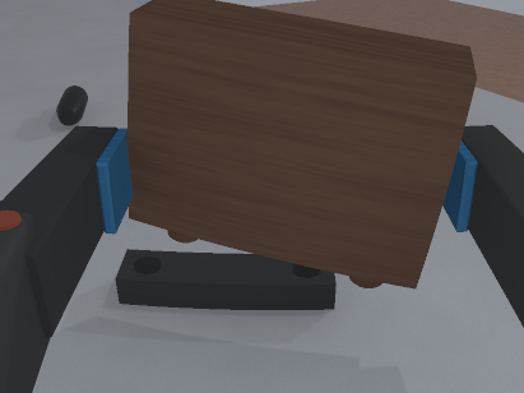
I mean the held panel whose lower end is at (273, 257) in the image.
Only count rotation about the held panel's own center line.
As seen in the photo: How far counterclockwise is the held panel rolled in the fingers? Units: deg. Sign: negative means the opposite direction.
-14
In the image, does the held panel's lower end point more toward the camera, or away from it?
away
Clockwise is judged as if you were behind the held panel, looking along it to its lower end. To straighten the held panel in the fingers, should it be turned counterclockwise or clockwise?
counterclockwise
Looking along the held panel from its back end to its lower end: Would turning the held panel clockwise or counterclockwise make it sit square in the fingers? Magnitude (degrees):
14° counterclockwise
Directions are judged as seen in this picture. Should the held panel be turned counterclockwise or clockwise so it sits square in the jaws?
counterclockwise
